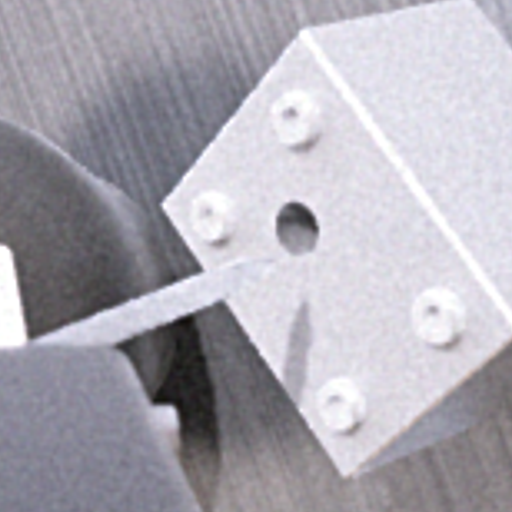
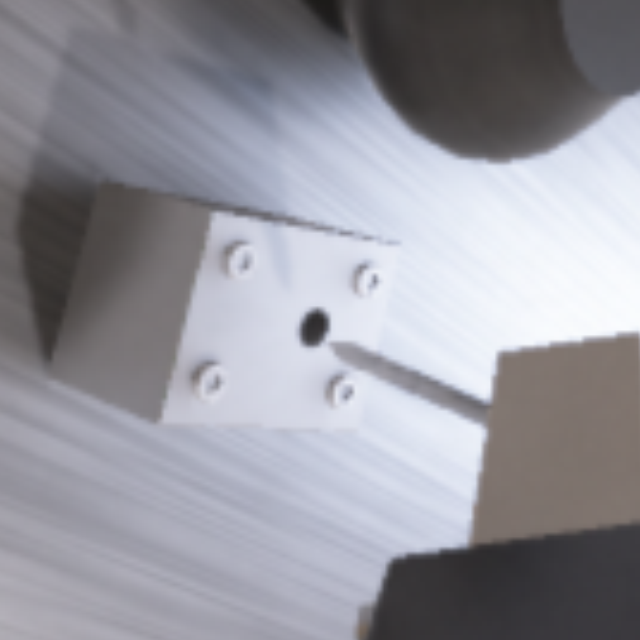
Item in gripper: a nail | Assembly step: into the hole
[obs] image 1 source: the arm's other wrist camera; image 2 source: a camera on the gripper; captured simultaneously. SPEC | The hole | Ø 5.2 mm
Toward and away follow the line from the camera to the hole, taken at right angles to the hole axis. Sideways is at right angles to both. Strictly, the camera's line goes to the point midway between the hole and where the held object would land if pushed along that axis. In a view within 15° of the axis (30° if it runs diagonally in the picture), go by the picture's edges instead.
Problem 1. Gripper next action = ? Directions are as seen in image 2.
Swing the nail's tail end 4° toward the top of the picture and 4° further from the camera, pivoting on its tip. Shift the nail 1 mm toward the top of the picture and 3 mm further from the camera. Then guide it straight in.
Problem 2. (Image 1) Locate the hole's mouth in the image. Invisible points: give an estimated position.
[296, 229]
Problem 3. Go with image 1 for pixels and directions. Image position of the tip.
[273, 261]
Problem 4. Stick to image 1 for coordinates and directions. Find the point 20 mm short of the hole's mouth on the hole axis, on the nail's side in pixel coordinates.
[142, 275]
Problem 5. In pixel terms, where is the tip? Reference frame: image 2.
[328, 343]
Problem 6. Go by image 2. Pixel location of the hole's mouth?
[314, 327]
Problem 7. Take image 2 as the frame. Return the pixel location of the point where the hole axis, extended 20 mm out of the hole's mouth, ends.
[421, 362]
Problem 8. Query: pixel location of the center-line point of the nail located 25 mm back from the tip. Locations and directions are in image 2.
[456, 401]
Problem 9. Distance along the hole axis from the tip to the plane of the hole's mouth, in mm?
6 mm
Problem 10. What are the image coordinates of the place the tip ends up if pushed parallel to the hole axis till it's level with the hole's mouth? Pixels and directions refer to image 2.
[296, 333]
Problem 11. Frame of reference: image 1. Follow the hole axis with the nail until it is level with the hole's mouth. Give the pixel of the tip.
[319, 247]
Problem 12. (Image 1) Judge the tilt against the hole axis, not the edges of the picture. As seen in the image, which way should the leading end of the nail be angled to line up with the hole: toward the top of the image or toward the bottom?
bottom
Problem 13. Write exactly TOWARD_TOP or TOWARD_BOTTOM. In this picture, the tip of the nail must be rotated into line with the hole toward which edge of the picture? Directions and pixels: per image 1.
TOWARD_BOTTOM
